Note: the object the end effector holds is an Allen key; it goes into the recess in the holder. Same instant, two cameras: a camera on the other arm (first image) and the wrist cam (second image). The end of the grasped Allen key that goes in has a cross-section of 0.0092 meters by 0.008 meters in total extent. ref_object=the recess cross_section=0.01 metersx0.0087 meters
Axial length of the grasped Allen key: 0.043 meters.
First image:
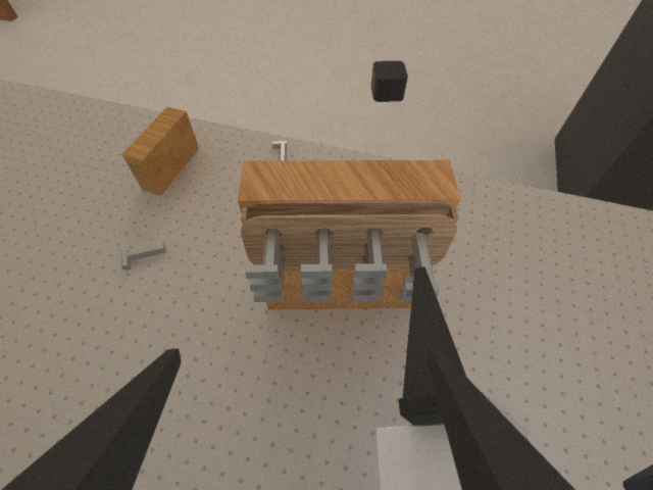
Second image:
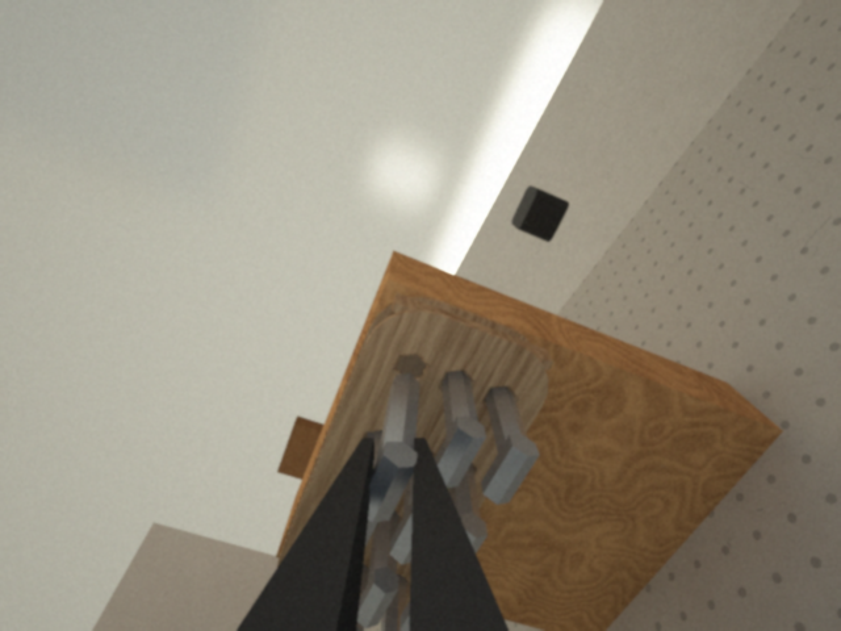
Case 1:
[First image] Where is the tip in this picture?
(418, 236)

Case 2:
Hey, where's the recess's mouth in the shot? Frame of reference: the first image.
(424, 232)

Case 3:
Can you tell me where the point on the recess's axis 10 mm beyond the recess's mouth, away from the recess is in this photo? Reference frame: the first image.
(427, 246)

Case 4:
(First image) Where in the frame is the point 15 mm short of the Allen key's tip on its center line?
(422, 255)

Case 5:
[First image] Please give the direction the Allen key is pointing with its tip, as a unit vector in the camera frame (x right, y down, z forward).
[-0.01, -0.80, 0.60]

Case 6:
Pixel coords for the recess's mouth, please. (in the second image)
(411, 368)

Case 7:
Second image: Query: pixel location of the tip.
(405, 384)

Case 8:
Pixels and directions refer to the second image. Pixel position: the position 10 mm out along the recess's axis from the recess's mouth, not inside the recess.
(410, 385)

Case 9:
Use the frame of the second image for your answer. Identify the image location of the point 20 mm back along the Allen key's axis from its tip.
(400, 422)

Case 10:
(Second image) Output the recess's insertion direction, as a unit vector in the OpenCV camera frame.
[0.00, -0.40, 0.92]

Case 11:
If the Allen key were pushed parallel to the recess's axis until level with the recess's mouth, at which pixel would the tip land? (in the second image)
(405, 379)

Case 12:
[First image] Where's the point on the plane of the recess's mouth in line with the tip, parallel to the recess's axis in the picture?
(417, 232)

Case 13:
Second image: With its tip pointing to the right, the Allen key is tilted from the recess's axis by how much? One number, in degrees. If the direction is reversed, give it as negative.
2.7

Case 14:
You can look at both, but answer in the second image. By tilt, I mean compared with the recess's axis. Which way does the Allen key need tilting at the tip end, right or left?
Left

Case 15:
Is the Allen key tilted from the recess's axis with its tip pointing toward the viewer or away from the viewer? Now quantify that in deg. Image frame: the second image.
Away, 0.9°

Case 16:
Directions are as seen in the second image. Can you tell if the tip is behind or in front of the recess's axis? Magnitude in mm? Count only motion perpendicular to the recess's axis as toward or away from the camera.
Behind, 4.1 mm

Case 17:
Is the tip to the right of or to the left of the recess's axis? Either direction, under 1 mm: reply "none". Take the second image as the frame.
Left

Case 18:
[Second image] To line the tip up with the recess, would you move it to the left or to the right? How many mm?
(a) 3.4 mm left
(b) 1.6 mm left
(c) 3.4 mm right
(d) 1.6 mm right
d
